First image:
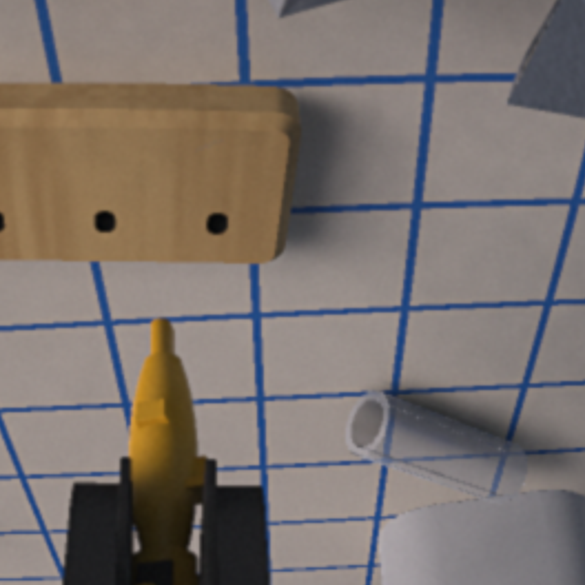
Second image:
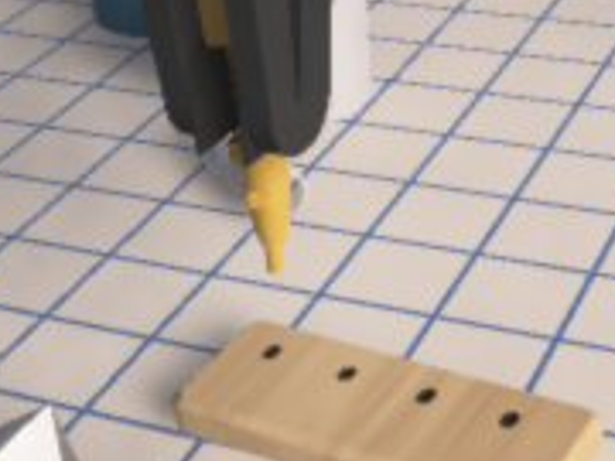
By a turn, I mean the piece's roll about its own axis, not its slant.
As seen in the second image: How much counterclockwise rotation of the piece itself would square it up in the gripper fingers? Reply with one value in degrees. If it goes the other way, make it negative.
-17.3
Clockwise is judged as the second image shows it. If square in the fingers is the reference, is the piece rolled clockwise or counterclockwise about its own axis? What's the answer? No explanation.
counterclockwise
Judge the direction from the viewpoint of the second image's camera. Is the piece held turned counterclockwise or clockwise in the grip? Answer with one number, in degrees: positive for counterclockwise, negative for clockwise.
+17.3
